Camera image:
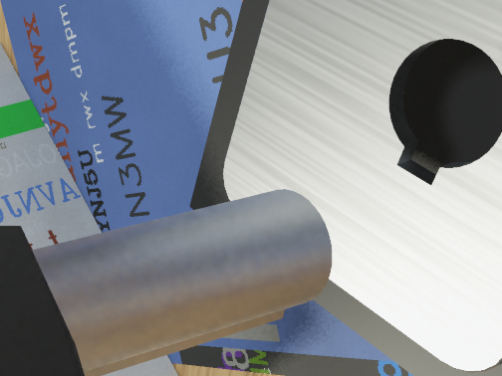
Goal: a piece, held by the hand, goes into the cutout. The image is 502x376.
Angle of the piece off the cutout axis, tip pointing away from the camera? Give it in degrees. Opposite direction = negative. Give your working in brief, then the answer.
If it were straight, the piece would be seen about 45° from end-on
It's seen about 49° from end-on
Its tail end leans 49 - 45 = 4° farther from the camera, so its tip points closer to the camera
So: -4
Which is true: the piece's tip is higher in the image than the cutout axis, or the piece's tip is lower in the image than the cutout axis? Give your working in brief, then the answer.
Tip at (288, 247), cutout at (445, 105)
Gap along the axis ≈ 35.2 mm
Pushed straight in, it lands at (421, 193)
Its miss has a component of 74.0 px down in the image
Scale that way ≈ 5.61 px/mm
Offset = 74.0 / 5.61 = 13.2 mm
So: lower
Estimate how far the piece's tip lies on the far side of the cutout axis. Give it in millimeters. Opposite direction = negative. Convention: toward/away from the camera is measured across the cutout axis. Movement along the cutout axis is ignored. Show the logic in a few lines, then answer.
Tip at (288, 247), cutout at (445, 105)
Gap along the axis ≈ 35.2 mm
Pushed straight in, it lands at (421, 193)
Its miss has a component of 52.0 px farther from the camera
Scale that way ≈ 5.11 px/mm
Offset = 52.0 / 5.11 = 10.2 mm
So: 10.2
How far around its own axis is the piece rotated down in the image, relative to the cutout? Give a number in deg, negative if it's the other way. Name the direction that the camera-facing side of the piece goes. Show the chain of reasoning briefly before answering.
Across its tip, its midline runs from (274, 303) to (302, 185)
Matched to the cutout, that would run from (268, 299) to (309, 189)
So it's rolled about 7° up in the image
So: -7
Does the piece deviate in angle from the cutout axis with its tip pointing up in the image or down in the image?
down
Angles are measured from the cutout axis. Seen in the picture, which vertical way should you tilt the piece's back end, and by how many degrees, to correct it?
Down, 5°
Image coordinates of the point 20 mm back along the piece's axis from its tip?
(191, 274)
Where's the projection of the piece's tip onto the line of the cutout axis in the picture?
(305, 153)
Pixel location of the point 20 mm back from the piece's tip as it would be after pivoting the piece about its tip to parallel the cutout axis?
(199, 282)
